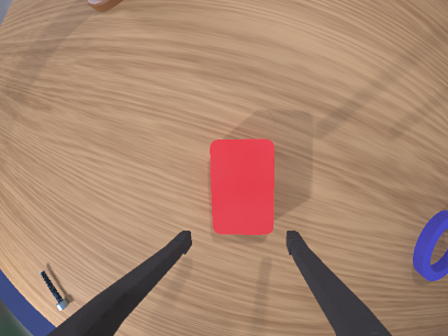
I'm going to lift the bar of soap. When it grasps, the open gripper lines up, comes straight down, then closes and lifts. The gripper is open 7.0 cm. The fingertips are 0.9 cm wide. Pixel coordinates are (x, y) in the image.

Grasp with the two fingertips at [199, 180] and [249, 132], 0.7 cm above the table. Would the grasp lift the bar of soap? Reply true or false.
false
